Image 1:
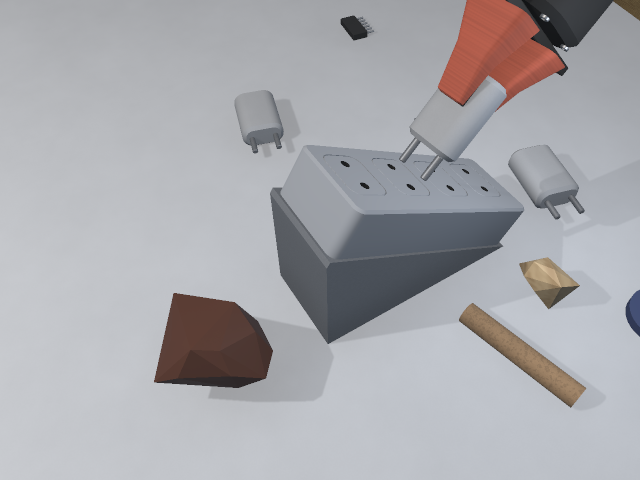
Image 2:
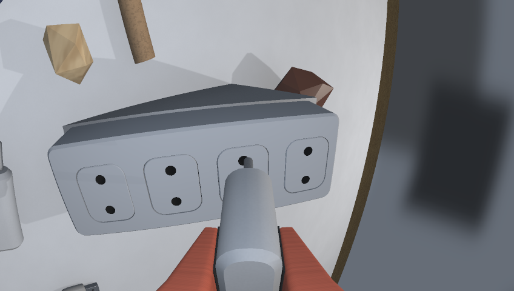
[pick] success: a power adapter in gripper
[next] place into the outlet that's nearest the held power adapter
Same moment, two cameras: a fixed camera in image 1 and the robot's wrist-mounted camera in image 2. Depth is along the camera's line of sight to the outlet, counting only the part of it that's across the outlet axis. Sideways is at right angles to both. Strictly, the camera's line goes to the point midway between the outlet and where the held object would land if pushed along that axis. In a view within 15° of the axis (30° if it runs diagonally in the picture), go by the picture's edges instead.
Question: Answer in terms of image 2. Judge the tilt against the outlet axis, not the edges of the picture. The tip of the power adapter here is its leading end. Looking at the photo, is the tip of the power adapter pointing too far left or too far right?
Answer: It's pointing too far right.
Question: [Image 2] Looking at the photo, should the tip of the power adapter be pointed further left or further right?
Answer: It should be pointed further left.
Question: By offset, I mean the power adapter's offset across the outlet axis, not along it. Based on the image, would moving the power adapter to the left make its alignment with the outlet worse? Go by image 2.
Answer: No
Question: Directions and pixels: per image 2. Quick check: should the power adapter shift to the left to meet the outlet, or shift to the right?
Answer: It should shift to the left.
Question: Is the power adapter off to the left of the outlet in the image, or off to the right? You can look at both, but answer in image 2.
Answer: It's off to the right.
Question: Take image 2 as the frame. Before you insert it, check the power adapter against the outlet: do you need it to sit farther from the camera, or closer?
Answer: Farther
